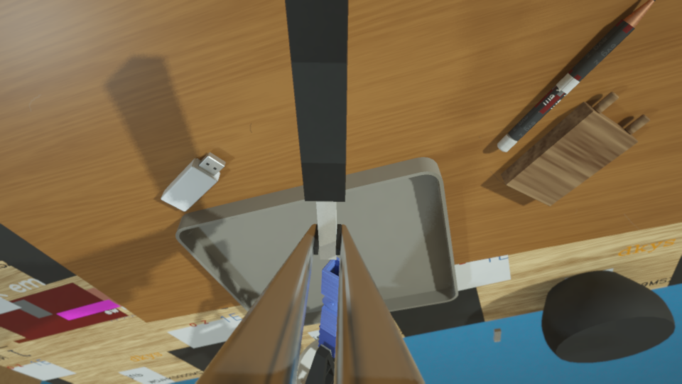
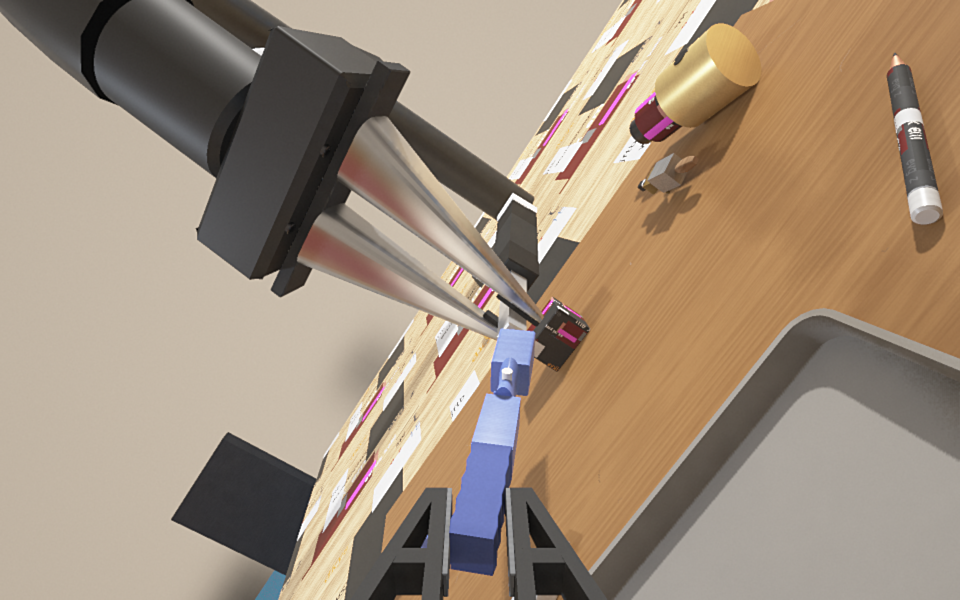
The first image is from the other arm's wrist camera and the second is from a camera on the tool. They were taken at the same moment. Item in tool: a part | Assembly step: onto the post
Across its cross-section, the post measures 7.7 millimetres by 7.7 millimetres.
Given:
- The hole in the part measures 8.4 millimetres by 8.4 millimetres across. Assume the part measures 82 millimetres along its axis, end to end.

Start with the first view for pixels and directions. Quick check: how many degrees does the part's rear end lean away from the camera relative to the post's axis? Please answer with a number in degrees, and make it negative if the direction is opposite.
-5
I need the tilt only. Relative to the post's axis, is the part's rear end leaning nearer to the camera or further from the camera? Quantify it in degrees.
nearer, 5°
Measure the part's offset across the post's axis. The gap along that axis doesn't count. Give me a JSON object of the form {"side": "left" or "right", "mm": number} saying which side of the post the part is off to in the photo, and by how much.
{"side": "right", "mm": 4.3}
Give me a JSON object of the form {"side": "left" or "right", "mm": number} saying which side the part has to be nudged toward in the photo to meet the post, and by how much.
{"side": "left", "mm": 4.3}
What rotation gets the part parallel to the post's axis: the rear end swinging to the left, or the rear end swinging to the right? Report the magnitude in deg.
right, 4°
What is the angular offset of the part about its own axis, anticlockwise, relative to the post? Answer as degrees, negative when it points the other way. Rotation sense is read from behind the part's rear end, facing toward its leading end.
+31
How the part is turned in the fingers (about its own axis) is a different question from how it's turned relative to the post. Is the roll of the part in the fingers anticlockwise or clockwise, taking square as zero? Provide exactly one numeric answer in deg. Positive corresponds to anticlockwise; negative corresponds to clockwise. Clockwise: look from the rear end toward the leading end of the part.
0
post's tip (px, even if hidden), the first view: (328,253)
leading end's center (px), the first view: (337,267)
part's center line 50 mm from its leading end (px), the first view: (332,320)
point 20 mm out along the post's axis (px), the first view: (329,276)
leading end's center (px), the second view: (517,344)
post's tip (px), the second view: (511,335)
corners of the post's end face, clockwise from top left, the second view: (508,324), (523,333), (514,345), (499,337)
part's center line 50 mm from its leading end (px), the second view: (494,449)
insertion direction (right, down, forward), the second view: [0.07, -0.47, 0.88]
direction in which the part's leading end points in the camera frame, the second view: [0.18, -0.47, 0.87]
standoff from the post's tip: 11.7 mm
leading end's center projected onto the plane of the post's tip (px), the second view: (517,326)
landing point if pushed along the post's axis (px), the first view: (337,254)
